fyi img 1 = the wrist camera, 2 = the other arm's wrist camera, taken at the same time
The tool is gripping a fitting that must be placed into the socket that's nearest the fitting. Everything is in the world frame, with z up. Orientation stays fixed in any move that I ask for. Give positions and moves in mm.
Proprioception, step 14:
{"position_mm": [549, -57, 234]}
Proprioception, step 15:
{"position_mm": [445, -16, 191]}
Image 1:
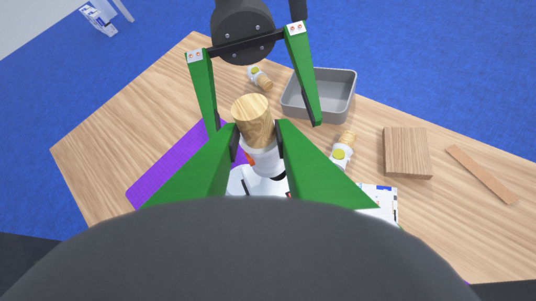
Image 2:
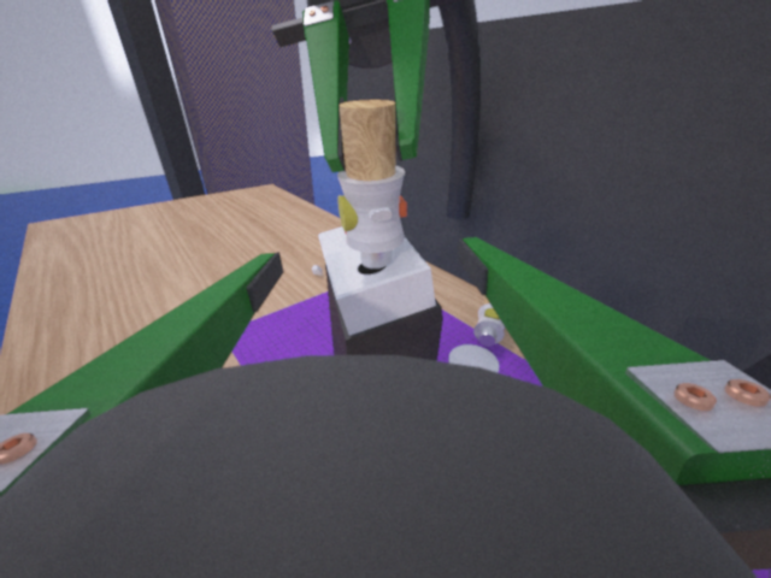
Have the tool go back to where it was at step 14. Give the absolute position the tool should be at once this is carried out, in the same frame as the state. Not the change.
[549, -57, 234]
